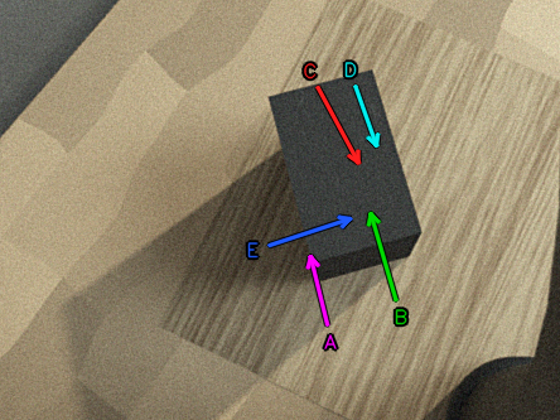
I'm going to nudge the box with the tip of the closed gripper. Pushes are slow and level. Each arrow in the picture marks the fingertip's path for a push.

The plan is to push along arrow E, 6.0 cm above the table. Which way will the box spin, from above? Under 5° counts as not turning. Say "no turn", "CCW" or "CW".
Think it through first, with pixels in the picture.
The push goes from [269, 245] to [350, 218].
In the picture, it goes mostly right.
The center of mass is at [344, 183]. Projected to the push's height, it's at [344, 175].
The push's line passes below the center of mass.
Pushing right, below the center of mass, turns it counterclockwise.
Answer: CCW
